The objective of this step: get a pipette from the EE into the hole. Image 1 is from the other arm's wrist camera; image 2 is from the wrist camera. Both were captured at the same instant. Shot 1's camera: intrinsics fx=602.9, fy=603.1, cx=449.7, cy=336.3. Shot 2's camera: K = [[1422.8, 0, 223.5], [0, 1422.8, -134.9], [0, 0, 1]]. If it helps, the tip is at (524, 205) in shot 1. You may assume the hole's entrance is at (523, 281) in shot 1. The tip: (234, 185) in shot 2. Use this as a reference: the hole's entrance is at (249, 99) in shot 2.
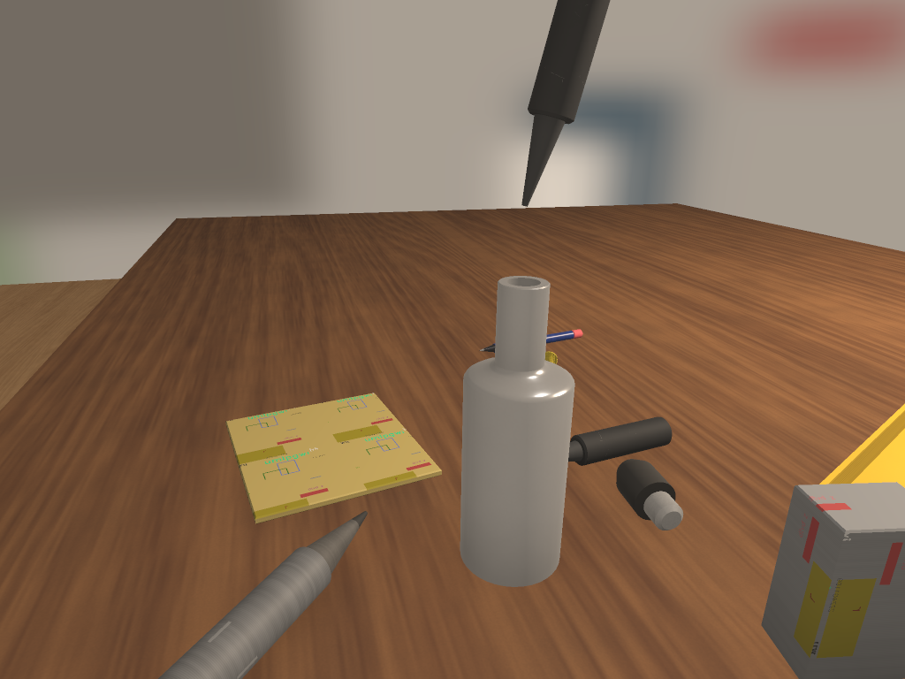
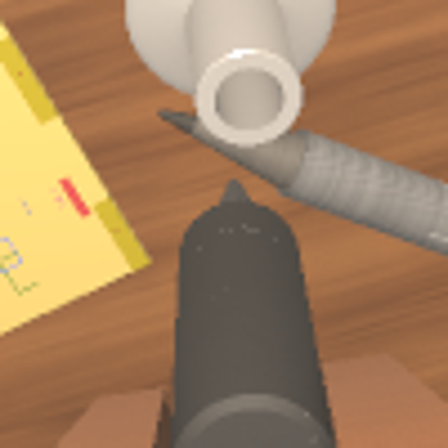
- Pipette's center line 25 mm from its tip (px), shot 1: (545, 132)
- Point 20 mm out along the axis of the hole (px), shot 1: (526, 225)
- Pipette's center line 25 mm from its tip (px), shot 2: (238, 243)
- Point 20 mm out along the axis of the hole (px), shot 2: (261, 161)
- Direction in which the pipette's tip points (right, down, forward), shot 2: [-0.01, -0.09, 1.00]
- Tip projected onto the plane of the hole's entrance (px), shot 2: (221, 103)
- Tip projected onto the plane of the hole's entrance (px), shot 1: (520, 278)
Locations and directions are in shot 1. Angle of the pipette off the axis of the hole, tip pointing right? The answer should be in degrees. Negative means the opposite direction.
-13
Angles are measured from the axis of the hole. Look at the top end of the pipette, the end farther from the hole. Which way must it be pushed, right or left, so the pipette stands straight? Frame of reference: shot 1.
Left
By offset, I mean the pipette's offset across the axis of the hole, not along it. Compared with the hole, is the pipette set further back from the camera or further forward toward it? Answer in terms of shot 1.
Further back
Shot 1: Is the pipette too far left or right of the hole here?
left
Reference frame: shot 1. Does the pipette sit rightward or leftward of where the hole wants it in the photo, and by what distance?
Leftward, 1.1 mm
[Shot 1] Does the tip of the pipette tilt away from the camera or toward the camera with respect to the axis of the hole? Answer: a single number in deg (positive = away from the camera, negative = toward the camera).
-5
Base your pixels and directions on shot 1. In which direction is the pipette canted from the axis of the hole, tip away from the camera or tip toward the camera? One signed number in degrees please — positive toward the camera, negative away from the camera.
5
